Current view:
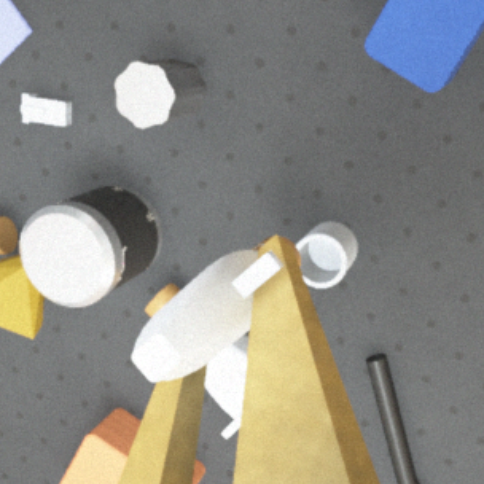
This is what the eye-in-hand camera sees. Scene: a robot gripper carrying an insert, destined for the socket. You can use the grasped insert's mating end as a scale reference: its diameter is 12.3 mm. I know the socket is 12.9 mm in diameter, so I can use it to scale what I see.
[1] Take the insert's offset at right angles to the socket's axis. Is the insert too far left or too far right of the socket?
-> left

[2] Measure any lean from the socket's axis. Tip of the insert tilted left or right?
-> Right

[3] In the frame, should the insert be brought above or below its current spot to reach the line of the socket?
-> Below
